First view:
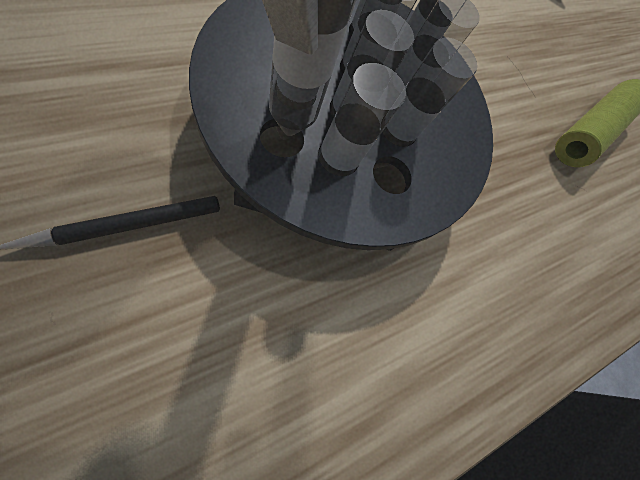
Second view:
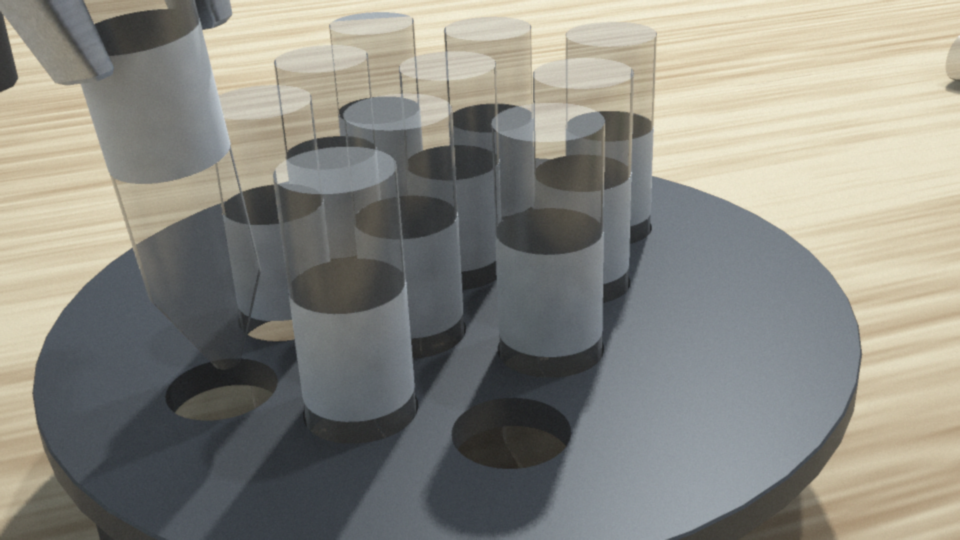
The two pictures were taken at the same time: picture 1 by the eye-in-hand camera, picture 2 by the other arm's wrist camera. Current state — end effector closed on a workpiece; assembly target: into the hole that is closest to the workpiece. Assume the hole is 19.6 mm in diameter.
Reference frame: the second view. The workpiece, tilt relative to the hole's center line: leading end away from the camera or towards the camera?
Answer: away
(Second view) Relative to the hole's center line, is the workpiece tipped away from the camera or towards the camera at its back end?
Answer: towards
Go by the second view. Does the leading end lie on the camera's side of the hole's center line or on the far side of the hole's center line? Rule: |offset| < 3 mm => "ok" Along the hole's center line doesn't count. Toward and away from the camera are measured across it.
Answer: ok
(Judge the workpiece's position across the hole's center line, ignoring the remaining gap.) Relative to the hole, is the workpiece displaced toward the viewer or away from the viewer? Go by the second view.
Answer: Toward the viewer
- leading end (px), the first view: (289, 131)
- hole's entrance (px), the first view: (282, 137)
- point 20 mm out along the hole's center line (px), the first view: (290, 106)
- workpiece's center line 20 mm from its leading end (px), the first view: (295, 101)
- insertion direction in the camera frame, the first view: [-0.25, 0.30, 0.92]
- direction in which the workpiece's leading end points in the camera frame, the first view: [-0.20, 0.22, 0.96]
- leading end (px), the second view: (227, 361)
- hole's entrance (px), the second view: (222, 388)
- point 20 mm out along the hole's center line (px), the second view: (204, 288)
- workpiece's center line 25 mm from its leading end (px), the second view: (192, 237)
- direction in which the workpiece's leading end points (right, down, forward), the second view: [0.10, 0.84, 0.53]
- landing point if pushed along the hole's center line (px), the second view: (232, 390)
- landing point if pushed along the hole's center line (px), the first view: (287, 139)
